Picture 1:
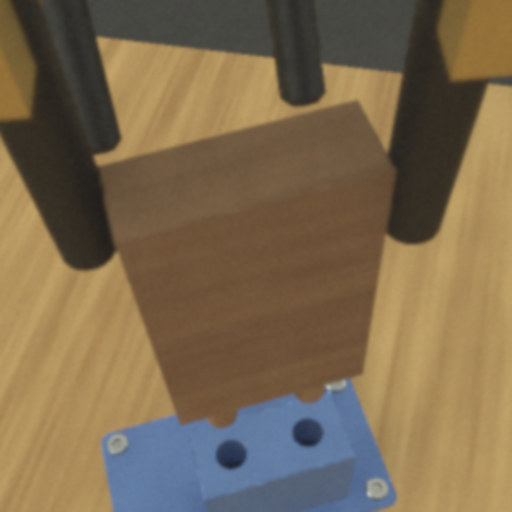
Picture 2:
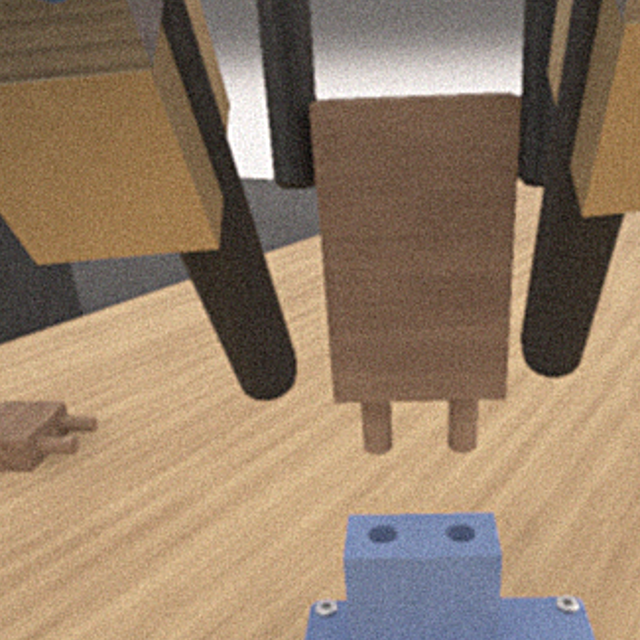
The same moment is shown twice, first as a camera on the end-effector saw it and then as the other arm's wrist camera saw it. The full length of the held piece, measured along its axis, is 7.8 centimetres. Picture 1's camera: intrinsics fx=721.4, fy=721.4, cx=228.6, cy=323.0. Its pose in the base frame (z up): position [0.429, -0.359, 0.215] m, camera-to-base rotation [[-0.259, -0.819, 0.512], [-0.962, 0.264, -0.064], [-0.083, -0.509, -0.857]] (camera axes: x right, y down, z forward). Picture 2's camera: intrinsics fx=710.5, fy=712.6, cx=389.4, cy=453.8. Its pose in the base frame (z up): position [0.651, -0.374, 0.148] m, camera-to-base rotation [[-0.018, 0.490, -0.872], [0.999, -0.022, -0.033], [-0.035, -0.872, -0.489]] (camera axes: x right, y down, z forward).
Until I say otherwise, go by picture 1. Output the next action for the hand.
It's lined up and straight, so push it straight in.

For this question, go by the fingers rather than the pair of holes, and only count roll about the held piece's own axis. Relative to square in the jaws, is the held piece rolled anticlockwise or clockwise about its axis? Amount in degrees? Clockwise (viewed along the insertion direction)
12° anticlockwise
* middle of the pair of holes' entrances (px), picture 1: (269, 443)
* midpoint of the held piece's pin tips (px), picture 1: (265, 402)
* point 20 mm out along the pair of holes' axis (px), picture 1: (266, 412)
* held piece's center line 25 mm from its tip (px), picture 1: (260, 349)
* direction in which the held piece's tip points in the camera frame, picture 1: [0.08, 0.51, 0.85]
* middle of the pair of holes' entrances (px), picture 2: (421, 533)
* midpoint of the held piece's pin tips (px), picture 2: (420, 447)
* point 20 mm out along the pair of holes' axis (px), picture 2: (420, 468)
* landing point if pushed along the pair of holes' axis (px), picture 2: (421, 533)
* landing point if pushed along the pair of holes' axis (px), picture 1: (269, 443)
